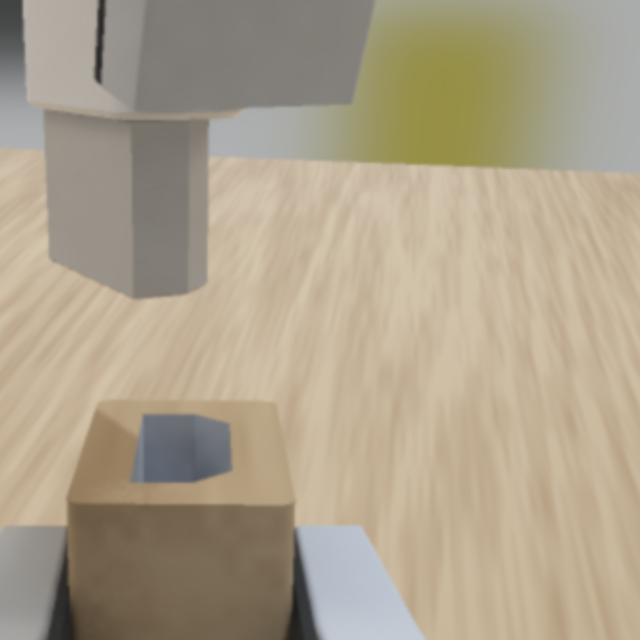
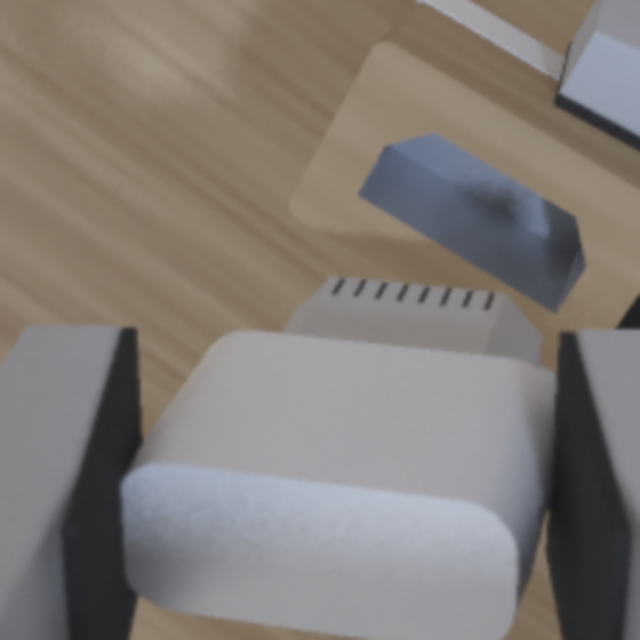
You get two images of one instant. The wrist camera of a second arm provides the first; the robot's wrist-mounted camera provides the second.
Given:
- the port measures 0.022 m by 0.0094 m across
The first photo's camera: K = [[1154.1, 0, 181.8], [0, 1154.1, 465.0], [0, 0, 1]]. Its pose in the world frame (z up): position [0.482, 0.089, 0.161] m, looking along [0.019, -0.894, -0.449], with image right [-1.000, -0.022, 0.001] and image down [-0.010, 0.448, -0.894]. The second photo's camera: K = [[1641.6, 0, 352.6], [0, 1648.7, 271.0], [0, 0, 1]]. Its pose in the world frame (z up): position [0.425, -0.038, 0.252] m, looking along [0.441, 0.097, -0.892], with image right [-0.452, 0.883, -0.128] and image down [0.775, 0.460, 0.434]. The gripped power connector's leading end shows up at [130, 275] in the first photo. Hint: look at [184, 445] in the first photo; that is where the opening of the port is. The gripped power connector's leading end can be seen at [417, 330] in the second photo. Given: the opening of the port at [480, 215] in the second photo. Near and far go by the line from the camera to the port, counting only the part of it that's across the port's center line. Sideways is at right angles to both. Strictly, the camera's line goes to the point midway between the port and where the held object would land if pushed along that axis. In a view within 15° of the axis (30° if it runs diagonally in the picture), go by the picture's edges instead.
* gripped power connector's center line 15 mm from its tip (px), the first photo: [128, 111]
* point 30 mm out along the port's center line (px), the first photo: [184, 134]
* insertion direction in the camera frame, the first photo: [0.00, 0.94, 0.33]
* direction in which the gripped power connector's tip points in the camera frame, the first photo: [0.00, 0.94, 0.34]
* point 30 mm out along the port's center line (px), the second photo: [413, 348]
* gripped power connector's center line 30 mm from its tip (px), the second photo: [334, 509]
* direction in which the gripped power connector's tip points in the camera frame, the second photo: [0.23, -0.38, 0.90]
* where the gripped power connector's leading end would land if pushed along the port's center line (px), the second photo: [454, 258]
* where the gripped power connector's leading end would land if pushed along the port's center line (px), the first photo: [133, 445]

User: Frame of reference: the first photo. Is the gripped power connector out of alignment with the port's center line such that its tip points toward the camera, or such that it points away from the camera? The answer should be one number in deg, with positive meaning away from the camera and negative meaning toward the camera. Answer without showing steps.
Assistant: 1

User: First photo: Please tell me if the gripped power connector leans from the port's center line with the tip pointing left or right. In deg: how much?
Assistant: 0 degrees

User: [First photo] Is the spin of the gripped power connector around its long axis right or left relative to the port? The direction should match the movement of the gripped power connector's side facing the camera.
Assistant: right
